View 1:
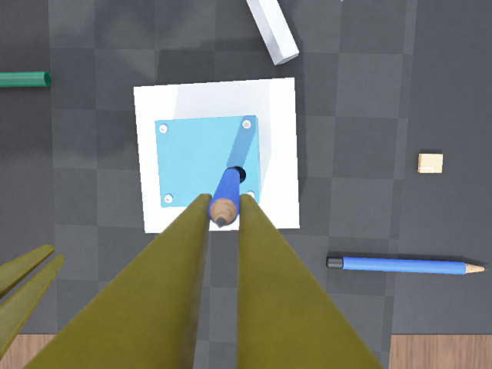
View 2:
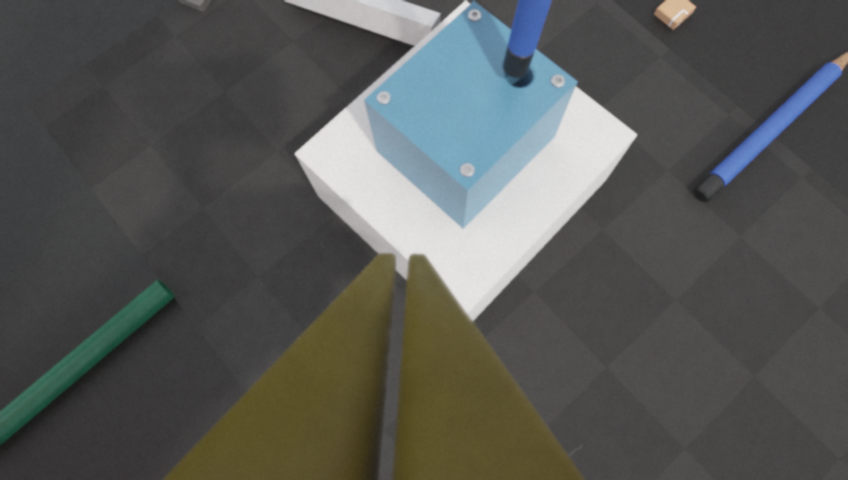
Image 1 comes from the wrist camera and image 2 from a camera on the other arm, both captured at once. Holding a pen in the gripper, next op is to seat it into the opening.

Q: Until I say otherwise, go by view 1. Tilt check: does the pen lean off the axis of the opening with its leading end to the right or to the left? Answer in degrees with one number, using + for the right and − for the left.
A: -4.3

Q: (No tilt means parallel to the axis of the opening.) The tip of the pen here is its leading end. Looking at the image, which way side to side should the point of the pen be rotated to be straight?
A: Right

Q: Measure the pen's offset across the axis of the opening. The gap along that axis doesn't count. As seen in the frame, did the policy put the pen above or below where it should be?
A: Above

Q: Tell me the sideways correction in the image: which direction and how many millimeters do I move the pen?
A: Right, 3 mm

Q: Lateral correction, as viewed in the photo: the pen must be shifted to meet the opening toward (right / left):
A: Right

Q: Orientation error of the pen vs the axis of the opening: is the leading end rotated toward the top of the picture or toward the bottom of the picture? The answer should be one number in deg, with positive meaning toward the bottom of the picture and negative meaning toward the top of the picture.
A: -0.2
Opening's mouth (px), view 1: (237, 175)
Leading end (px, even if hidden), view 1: (231, 175)
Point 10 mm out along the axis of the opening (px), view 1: (235, 176)
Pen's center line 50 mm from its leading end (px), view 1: (229, 186)
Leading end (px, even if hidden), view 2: (515, 68)
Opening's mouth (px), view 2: (519, 74)
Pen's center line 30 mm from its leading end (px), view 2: (531, 11)
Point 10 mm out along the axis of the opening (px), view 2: (523, 59)
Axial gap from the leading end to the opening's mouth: 6 mm
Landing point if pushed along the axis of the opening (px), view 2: (513, 77)
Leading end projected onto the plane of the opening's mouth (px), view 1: (232, 174)

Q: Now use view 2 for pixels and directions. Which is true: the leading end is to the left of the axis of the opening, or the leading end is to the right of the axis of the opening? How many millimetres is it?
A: Left, 2 mm

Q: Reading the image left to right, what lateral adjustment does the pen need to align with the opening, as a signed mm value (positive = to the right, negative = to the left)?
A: +2 mm

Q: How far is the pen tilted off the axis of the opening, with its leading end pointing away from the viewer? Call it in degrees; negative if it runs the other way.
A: -3.5
